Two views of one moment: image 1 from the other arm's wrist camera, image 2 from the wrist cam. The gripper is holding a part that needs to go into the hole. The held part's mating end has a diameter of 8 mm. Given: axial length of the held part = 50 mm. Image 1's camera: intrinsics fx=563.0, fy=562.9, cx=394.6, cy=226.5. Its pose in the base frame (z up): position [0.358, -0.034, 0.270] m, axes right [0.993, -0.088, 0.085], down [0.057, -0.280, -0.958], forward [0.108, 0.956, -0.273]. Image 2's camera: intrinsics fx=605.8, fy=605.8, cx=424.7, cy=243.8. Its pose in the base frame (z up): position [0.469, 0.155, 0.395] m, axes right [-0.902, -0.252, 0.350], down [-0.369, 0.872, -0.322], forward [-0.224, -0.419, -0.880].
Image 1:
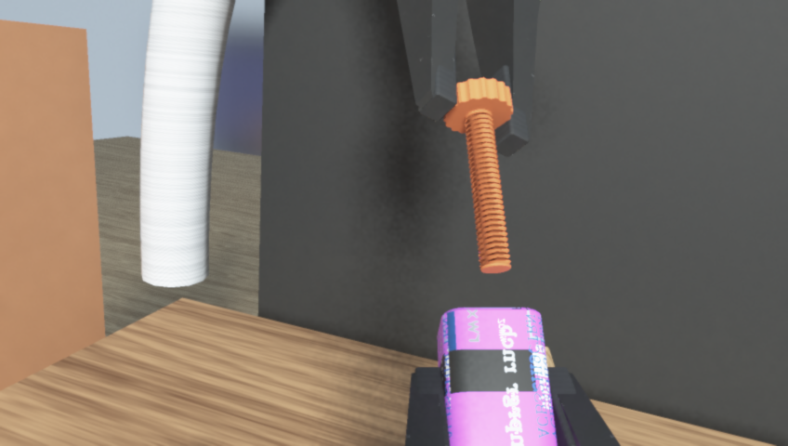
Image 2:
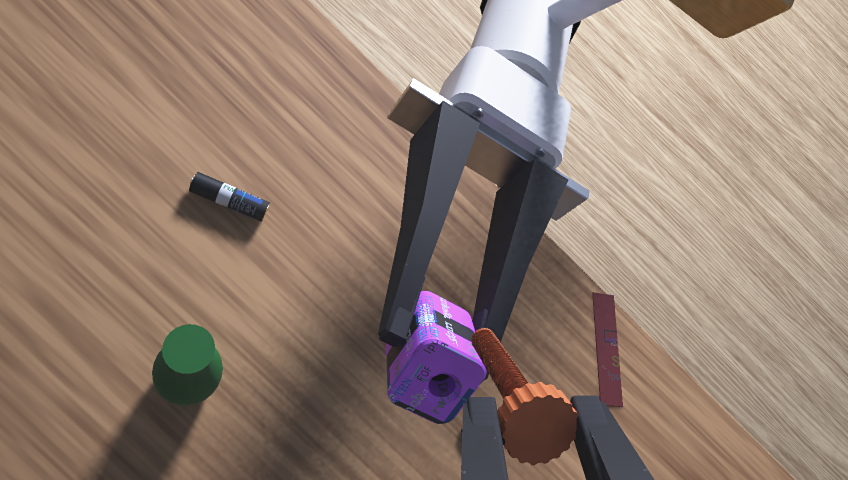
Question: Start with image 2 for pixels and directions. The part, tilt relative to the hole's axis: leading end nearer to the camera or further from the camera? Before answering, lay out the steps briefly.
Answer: Leading end at [482, 339]
50 mm back along its center line: [540, 430]
If it were straight, that would be at [517, 447]
The difference has a component of 9.8 px nearer to the camera
At about 3.31 px/mm, that's 9.8 / 3.31 = 3.0 mm
Its tail end leans asin(3.0 / 50) = 3° that way, so its leading end points further from the camera
Answer: further
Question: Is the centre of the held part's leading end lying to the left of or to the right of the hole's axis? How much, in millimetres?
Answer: right, 16.6 mm
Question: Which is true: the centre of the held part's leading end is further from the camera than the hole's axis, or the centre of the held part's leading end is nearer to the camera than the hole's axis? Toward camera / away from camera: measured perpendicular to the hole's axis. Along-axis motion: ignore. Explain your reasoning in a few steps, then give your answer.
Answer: Image 2: leading end at [482, 339], hole at [442, 388]
Image 1: leading end at [495, 269], hole at [476, 324]
Let g be the gap along the axis, d the offset away from image 2's camera, and s the offset to the right in image 2
s ≈ 16.6 mm
In image 2 it looks -13.0 mm out along the axis: 0.59 g + 0.81 d - 0.05 s = -13.0
In image 1 it looks 13.4 mm out along the axis: 0.95 g - 0.18 d + 0.25 s = 13.4
Solving: g = 6.1 mm, d = -19.4 mm
Answer: nearer
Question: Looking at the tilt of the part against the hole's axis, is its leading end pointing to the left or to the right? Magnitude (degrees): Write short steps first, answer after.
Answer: Leading end at [482, 339]
50 mm back along its center line: [540, 430]
If it were straight, that would be at [517, 447]
The difference has a component of 26.8 px to the right
At about 4.19 px/mm, that's 26.8 / 4.19 = 6.4 mm
Its tail end leans asin(6.4 / 50) = 7° that way, so its leading end points to the left
Answer: left, 7 deg
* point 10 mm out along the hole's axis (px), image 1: [474, 291]
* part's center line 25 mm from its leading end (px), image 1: [485, 179]
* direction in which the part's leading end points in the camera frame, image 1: [0.05, 0.94, -0.35]
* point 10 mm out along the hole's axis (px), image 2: [445, 407]
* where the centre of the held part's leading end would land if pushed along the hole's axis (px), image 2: [479, 329]
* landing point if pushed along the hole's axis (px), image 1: [497, 292]
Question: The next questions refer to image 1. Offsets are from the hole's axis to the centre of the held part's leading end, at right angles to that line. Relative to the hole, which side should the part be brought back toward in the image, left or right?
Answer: Left
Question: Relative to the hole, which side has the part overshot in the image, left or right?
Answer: Right
